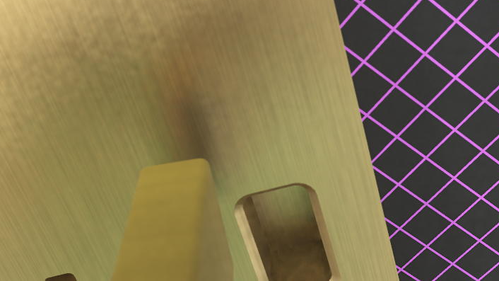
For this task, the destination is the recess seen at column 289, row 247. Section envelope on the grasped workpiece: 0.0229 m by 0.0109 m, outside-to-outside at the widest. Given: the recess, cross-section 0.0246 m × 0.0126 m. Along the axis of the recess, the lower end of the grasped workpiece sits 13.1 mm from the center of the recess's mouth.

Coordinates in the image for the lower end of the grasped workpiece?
(188, 221)
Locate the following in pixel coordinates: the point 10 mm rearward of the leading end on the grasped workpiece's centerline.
(183, 264)
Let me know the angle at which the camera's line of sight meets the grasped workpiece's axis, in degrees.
38°
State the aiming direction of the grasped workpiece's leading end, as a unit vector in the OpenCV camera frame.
[0.00, -0.42, 0.91]
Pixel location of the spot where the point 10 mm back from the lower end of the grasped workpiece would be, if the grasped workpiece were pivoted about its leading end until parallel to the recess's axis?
(183, 264)
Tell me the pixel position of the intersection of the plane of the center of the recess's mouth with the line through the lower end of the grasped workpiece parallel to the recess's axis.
(194, 176)
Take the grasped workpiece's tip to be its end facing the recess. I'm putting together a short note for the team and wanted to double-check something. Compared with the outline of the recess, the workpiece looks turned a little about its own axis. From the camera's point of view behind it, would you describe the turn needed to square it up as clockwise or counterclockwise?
Counterclockwise
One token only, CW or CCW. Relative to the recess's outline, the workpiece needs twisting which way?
CCW
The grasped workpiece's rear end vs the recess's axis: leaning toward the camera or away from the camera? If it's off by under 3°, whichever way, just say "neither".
neither
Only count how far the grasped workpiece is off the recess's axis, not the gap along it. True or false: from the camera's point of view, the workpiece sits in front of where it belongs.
True
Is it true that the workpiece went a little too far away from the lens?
No
